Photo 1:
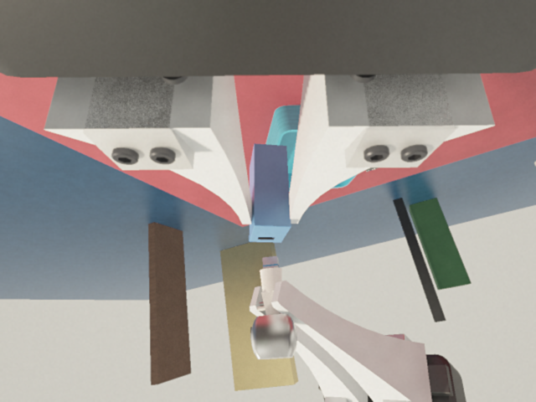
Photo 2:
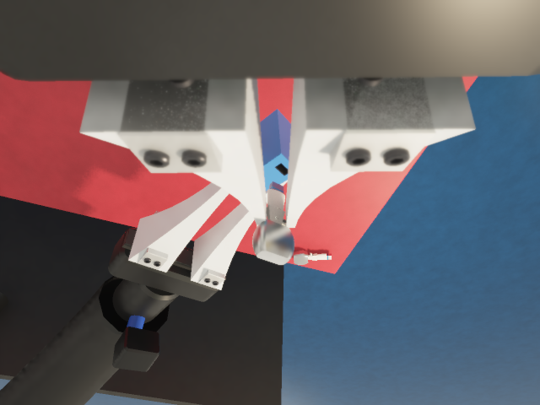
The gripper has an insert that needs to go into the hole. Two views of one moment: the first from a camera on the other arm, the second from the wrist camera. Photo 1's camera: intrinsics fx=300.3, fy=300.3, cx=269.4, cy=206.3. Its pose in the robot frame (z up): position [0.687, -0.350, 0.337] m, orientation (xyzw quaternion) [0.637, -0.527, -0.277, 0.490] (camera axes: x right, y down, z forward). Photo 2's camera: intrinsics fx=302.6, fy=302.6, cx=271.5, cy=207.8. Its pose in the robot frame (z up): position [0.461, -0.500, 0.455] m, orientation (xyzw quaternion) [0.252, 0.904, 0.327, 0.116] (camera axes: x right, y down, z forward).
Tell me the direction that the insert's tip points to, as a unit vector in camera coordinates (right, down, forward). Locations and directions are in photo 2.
[0.05, -0.78, 0.63]
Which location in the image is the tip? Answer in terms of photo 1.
(270,257)
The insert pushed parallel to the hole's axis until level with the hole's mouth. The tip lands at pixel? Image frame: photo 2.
(275,171)
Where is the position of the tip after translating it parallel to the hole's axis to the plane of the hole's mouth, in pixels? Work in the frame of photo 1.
(269,236)
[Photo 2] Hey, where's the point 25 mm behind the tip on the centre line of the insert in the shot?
(275,216)
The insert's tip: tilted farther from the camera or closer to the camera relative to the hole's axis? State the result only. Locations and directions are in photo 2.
Closer
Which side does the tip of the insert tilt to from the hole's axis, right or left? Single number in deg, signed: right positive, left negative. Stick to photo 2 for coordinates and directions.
5
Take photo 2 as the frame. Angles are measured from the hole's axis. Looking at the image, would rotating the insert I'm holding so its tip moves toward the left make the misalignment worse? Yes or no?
No
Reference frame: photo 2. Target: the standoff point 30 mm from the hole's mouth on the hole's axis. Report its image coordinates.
(285,202)
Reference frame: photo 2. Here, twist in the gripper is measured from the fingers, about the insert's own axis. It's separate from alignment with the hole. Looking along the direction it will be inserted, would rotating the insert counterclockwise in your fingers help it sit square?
Yes
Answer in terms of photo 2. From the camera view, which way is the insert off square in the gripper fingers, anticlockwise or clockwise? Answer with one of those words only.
clockwise
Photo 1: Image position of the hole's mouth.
(266,238)
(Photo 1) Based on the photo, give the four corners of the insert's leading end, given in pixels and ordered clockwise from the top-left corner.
(263,257), (276,256), (277,258), (264,259)
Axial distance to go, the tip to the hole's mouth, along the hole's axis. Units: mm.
13.2 mm
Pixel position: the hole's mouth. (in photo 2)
(282,169)
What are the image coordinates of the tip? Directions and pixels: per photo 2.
(276,185)
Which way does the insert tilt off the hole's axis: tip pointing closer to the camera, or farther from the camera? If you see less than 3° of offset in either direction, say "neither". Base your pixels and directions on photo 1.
Farther
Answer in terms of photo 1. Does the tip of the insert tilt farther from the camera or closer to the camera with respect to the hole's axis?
Farther
